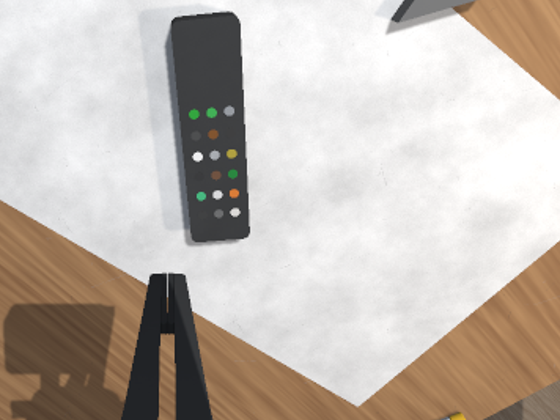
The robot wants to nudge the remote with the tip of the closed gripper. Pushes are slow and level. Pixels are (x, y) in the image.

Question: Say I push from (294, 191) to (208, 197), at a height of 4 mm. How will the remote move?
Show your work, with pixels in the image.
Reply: In the image, it goes mostly left.
The center of mass is at (212, 134).
The push's line passes below the center of mass.
Pushing left, below the center of mass, turns it clockwise.
Answer: It slides, and turns clockwise by about 20° (seen from above).
